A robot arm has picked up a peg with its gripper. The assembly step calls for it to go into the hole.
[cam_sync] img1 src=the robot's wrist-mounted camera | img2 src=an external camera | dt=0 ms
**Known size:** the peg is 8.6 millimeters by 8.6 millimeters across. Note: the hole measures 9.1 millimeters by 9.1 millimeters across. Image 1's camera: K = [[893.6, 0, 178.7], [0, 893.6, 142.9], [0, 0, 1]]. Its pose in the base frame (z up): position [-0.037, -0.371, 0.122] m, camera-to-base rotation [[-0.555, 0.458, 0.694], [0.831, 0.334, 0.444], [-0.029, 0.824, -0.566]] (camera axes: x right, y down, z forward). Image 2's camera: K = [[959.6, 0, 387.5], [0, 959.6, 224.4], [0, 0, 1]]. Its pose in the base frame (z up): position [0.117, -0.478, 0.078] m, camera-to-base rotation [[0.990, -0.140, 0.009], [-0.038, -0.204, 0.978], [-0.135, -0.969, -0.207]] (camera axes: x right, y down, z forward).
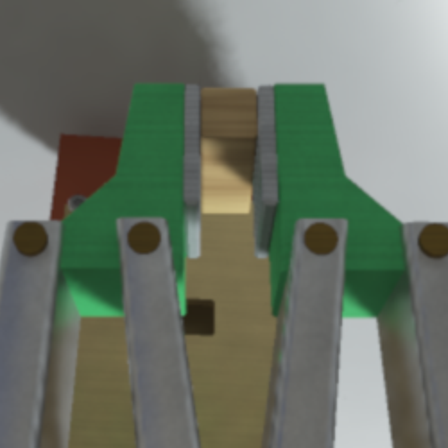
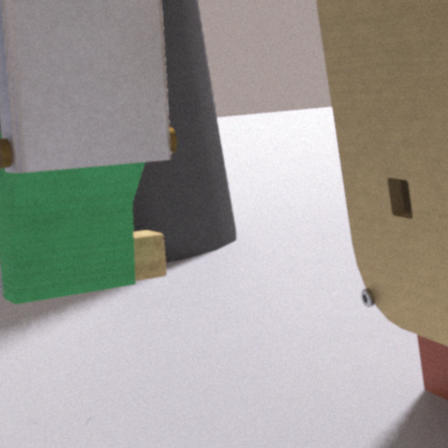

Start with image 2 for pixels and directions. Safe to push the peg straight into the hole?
Not yet. Swing the peg's back end 5° toward the bottom of the picture and 7° to the far side, pivoting on its tip. Move the peg 1 mm toward the bottom of the picture. Then slide it straight in.
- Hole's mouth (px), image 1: (195, 316)
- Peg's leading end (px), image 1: (224, 191)
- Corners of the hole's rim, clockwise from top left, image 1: (176, 297), (215, 299), (214, 336), (175, 334)
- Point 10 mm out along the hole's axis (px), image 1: (199, 298)
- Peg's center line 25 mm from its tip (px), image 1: (228, 121)
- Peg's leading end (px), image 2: (156, 253)
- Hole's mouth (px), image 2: (399, 198)
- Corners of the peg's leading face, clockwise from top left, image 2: (146, 229), (163, 233), (167, 276), (149, 271)
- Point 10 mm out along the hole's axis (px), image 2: (362, 207)
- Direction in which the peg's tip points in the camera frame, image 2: [0.80, -0.12, 0.59]
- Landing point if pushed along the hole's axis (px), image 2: (399, 193)
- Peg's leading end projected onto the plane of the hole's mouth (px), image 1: (195, 321)
